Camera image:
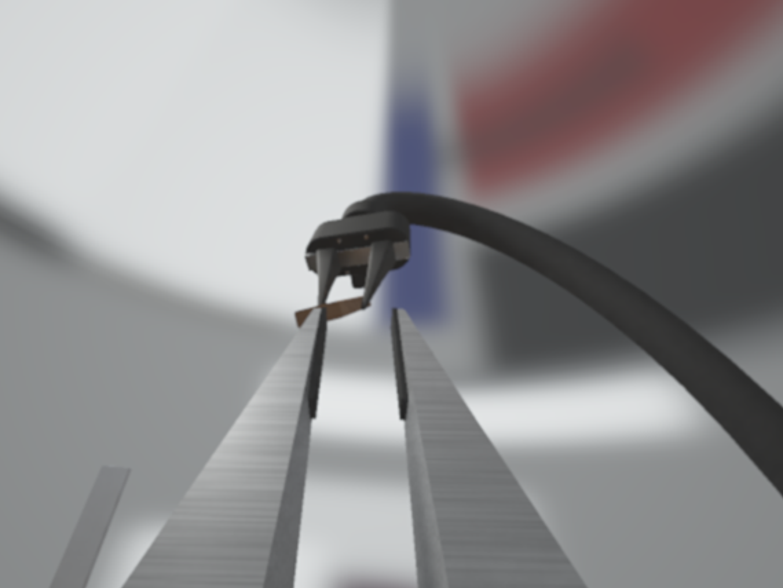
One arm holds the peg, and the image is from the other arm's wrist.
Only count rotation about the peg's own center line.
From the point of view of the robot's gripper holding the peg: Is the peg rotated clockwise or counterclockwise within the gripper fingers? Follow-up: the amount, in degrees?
8° clockwise
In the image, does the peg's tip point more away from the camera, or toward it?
Toward
